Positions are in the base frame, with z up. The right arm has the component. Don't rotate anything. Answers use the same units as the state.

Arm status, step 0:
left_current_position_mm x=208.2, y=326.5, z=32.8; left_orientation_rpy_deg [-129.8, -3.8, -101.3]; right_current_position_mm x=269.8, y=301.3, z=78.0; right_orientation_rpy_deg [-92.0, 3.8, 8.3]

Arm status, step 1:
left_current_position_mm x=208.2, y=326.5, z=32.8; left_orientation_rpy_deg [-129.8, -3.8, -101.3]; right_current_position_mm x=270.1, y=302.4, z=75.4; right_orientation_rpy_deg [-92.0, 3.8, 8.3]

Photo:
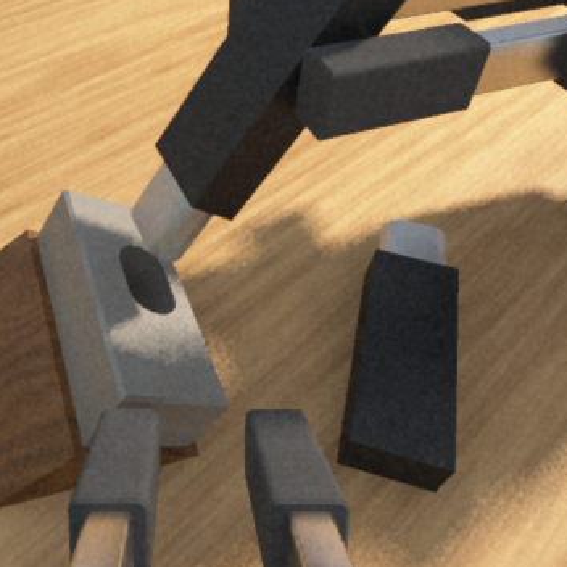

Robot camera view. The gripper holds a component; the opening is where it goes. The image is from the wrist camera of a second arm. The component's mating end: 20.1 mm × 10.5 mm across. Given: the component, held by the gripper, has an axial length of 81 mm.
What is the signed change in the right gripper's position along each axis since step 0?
x=0.3, y=1.1, z=-2.6
